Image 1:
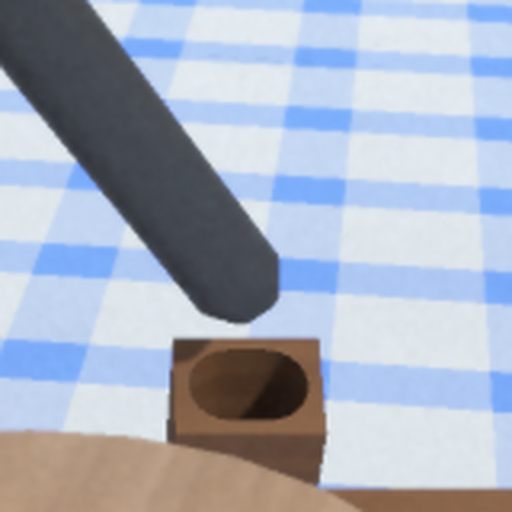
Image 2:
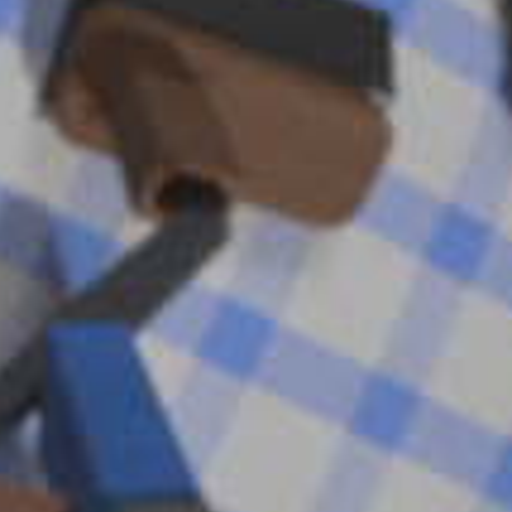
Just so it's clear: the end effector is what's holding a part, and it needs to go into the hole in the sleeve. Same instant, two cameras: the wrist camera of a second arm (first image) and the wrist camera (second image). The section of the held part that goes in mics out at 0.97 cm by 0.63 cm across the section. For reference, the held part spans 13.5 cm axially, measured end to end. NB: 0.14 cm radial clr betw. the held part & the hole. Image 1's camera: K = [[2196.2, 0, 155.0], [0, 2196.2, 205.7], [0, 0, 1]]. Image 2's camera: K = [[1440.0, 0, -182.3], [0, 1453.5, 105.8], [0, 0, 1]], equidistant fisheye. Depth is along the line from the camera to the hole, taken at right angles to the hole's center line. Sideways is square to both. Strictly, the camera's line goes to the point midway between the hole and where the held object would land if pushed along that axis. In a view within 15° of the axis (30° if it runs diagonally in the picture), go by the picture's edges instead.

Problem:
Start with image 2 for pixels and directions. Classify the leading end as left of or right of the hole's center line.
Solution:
Right

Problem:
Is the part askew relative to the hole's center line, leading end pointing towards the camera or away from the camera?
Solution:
Away

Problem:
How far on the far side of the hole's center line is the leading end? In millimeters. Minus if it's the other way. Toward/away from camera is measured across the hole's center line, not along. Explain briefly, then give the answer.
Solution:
Image 2: leading end at [207, 222], hole at [190, 199]
Image 1: leading end at [254, 303], hole at [248, 384]
Let g be the gap along the axis, d the offset away from image 2's camera, and s the offset to the right in image 2
s ≈ 1.3 mm
In image 2 it looks 4.2 mm out along the axis: 0.49 g + 0.87 d = 4.2
In image 1 it looks 8.1 mm out along the axis: 0.59 g - 0.52 d + 0.63 s = 8.1
Solving: g = 11.1 mm, d = -1.4 mm
Final answer: -1.4

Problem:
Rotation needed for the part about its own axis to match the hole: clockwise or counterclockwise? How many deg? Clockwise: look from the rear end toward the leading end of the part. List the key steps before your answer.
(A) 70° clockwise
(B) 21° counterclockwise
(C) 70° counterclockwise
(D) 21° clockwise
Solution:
Across its leading end, its midline runs from [189, 220] to [226, 225]
Matched to the hole, that would run from [191, 213] to [224, 232]
So it's rolled about 21° counterclockwise
Final answer: D

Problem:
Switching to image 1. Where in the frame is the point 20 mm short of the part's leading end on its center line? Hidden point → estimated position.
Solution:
[160, 183]

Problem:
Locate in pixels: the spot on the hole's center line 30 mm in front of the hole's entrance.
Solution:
[269, 195]

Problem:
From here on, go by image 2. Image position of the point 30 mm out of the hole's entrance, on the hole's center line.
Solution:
[225, 299]

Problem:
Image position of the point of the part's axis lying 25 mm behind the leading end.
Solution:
[157, 268]

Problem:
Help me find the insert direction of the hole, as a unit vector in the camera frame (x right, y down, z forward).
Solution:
[0.06, -0.41, 0.91]

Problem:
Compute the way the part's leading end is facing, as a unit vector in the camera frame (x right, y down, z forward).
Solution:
[0.51, -0.17, 0.84]

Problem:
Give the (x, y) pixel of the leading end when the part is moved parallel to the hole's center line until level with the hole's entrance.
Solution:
[195, 188]

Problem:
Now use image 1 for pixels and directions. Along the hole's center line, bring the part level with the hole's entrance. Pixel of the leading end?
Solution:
[247, 369]

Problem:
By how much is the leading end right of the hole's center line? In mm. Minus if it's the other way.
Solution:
-0.3

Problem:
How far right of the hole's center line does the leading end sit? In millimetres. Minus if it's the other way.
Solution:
-0.3
